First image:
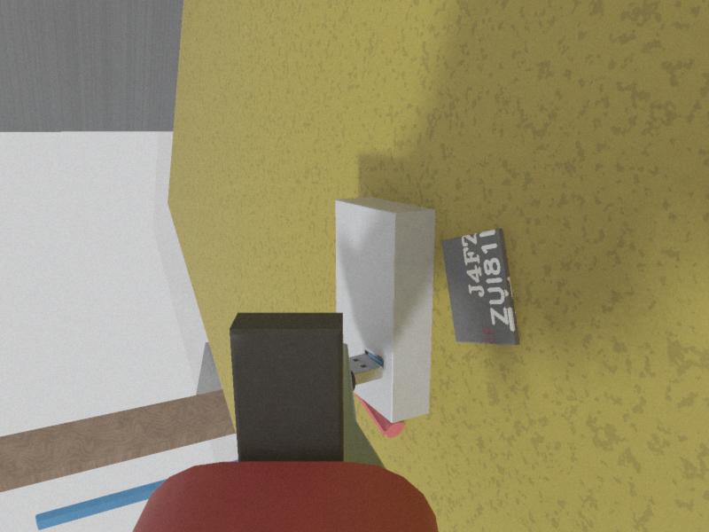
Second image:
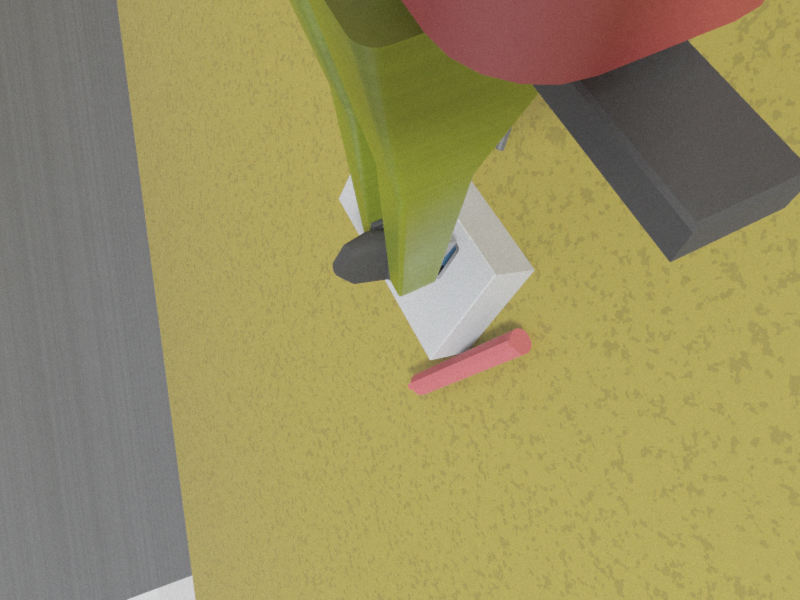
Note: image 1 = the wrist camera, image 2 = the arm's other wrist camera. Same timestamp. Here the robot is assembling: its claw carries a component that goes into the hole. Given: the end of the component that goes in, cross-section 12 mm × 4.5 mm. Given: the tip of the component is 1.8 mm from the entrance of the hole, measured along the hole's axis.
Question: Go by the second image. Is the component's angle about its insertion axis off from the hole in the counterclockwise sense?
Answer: No.

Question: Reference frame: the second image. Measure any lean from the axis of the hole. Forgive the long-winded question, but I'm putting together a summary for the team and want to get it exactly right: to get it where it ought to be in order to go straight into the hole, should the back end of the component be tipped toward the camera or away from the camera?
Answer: Away

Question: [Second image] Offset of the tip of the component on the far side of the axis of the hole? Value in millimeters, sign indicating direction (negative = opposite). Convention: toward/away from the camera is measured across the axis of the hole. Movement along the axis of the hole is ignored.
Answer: -3

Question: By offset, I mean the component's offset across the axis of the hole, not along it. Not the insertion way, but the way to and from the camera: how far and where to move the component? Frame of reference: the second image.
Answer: 3 mm farther from the camera
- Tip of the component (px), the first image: (373, 365)
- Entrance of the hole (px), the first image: (373, 361)
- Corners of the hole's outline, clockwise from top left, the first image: (364, 349), (382, 360), (381, 373), (364, 361)
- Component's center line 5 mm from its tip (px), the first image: (361, 368)
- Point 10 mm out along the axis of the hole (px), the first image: (348, 366)
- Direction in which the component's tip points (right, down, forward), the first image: [0.87, -0.14, 0.47]
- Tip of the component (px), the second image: (443, 248)
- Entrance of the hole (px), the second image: (443, 256)
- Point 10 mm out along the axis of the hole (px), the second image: (417, 259)
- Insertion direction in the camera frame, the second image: [0.80, -0.11, 0.58]
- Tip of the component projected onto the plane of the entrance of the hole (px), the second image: (448, 248)
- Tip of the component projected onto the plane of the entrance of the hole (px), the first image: (378, 364)

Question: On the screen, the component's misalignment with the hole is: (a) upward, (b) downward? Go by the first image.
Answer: (b) downward

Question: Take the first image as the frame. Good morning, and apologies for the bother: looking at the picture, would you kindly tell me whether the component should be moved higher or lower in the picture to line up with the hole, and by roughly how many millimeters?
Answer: Higher, by 1 mm
